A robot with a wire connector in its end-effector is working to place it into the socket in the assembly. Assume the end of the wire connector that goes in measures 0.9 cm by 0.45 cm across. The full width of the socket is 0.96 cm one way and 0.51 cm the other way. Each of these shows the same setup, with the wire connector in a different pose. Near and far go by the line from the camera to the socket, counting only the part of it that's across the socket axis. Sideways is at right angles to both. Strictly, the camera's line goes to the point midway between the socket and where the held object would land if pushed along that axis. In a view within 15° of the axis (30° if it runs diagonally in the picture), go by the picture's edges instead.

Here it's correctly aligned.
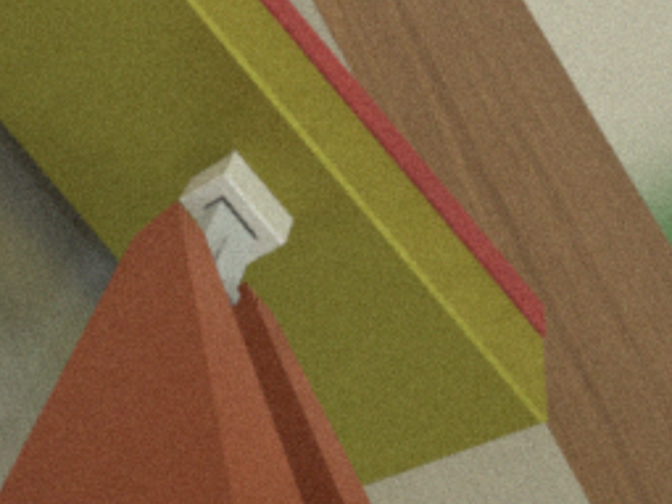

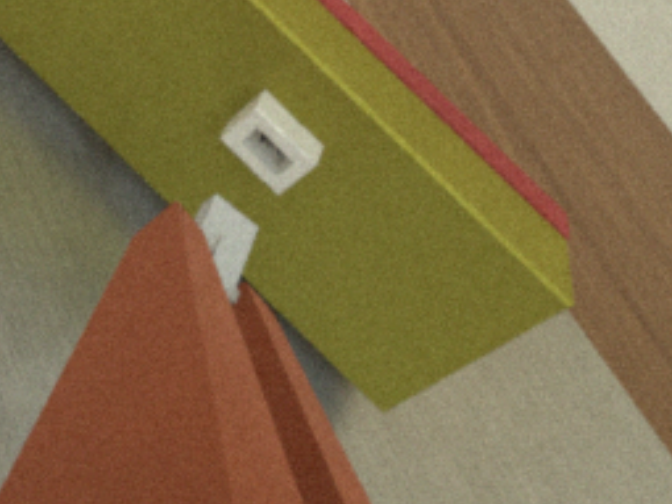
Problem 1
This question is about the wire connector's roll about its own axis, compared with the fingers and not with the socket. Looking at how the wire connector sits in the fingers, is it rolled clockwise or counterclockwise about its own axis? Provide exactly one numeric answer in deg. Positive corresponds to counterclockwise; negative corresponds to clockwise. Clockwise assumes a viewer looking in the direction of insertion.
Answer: 7.1

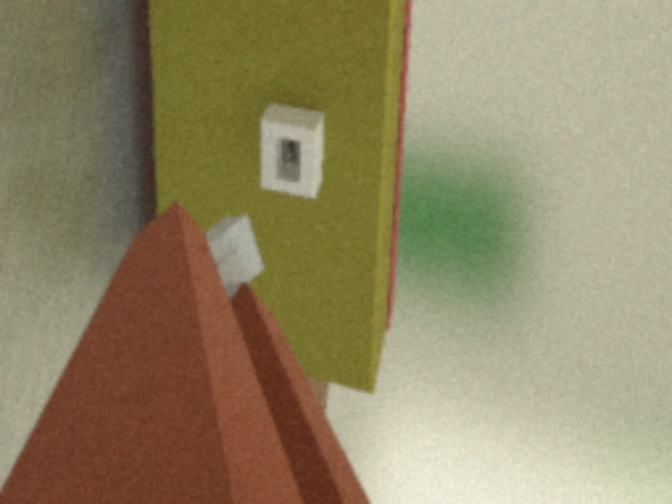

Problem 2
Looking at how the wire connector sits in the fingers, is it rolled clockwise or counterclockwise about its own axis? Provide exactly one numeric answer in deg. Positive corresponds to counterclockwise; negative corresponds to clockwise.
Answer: -15.5

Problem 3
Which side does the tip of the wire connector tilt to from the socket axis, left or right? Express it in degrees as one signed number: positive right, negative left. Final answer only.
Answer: 16.1

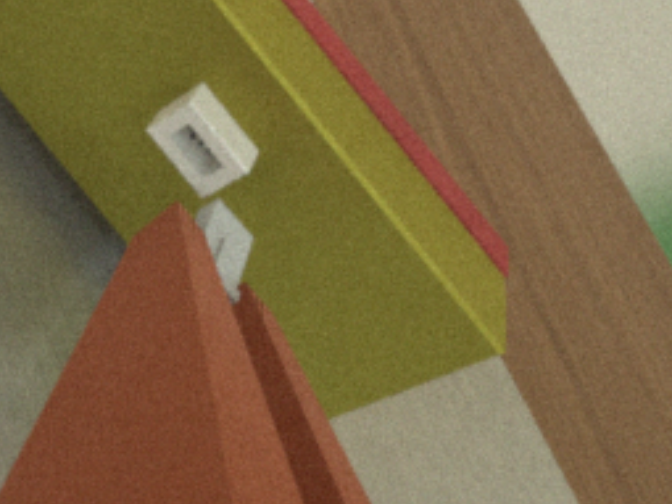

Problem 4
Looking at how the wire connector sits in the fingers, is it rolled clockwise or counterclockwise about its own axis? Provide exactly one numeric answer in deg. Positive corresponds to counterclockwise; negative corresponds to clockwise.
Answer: -0.4

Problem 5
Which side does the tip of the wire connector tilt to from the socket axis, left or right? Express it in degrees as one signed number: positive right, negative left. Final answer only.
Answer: -2.8

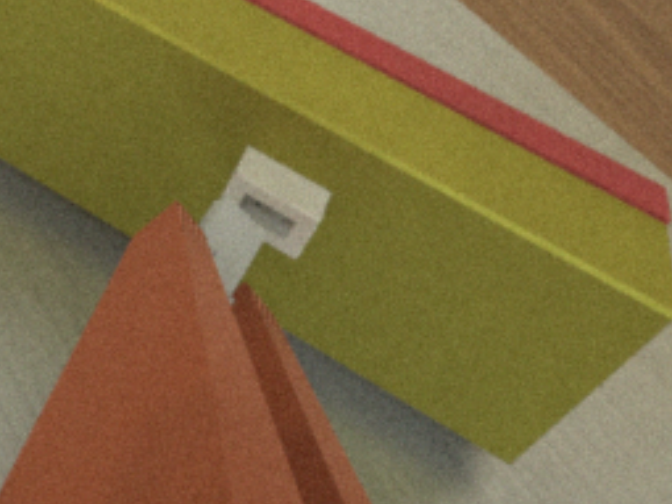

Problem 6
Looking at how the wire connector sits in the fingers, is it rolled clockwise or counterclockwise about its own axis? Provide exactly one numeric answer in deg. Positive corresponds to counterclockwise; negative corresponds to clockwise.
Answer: 4.7

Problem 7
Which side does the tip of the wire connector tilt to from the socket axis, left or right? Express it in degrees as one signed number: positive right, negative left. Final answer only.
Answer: 7.4

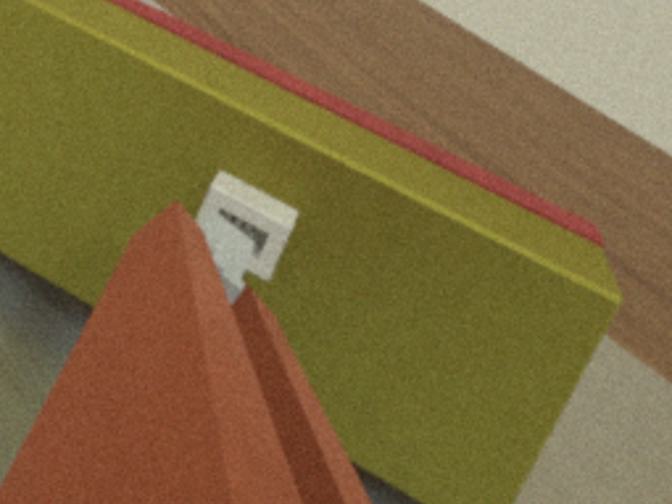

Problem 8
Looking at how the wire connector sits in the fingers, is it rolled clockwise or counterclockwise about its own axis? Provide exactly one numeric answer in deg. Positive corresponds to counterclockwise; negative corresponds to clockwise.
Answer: 16.5

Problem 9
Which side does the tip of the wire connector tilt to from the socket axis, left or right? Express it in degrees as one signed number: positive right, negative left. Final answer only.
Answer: -2.1

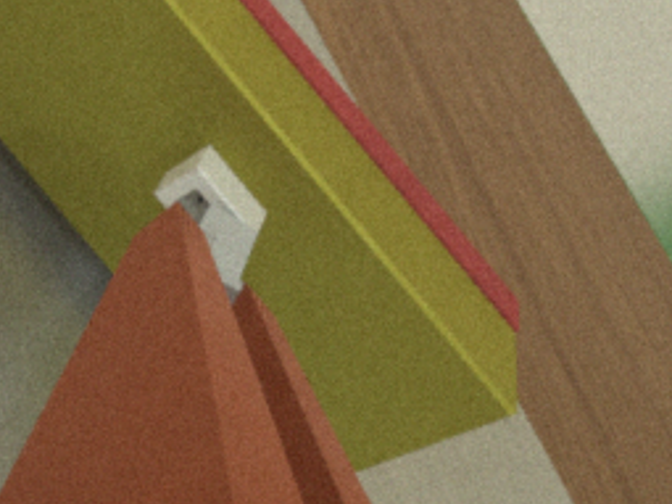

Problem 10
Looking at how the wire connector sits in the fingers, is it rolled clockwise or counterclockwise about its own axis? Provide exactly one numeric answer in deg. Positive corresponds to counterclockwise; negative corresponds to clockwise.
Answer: 24.2

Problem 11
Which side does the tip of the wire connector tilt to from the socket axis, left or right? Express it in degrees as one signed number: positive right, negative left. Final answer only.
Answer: -0.3
